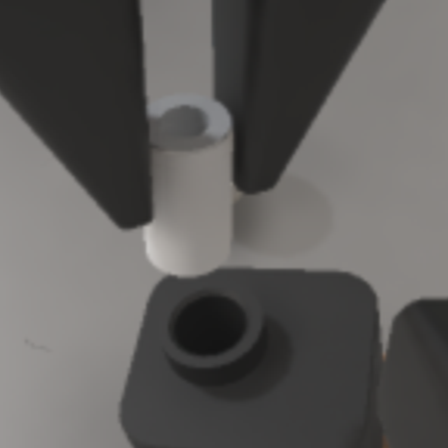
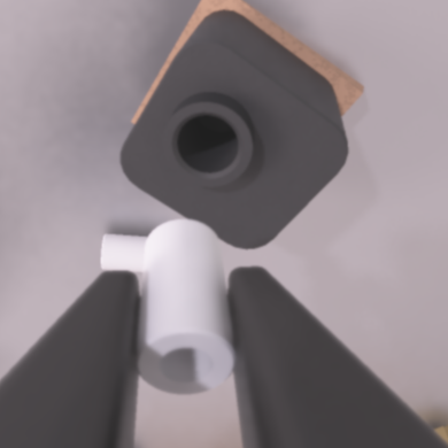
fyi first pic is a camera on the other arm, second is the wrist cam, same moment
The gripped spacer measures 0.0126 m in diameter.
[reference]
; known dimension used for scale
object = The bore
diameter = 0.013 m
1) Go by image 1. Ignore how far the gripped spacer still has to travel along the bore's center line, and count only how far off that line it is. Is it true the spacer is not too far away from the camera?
Yes
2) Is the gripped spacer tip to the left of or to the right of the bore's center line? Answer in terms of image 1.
Right
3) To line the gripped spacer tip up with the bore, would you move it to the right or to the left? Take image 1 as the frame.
Left
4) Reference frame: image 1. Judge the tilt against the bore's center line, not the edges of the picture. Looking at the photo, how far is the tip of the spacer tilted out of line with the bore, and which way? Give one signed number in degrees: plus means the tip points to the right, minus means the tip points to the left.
-11°
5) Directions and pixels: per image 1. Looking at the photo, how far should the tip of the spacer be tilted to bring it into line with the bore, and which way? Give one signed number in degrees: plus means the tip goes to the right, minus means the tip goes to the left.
11°
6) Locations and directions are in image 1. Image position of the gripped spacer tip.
(188,245)
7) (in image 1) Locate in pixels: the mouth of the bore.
(209,322)
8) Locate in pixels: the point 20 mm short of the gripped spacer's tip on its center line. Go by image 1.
(185,142)
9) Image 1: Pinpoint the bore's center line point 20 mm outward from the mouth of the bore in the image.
(185,251)
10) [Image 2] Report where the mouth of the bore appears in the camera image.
(206,147)
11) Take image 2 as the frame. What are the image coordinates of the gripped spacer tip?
(182,251)
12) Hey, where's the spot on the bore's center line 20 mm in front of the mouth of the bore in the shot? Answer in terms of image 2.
(190,195)
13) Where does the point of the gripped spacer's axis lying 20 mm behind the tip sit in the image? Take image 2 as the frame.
(185,343)
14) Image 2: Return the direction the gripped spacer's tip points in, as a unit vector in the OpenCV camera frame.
[-0.04, -0.59, 0.81]
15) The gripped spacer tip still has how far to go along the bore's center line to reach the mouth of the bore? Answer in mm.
28.2 mm
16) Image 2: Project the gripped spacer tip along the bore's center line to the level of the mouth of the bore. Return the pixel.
(206,172)
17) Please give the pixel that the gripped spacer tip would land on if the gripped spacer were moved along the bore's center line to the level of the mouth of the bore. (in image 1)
(222,347)
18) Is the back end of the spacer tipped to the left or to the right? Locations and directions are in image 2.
right
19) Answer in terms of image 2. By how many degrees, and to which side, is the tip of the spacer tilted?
11° to the left
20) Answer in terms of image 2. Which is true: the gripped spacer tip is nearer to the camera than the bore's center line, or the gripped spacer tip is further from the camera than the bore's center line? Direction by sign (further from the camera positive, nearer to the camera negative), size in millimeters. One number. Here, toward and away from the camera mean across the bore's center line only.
5.8
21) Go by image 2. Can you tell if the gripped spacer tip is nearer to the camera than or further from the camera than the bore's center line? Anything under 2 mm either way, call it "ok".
Further
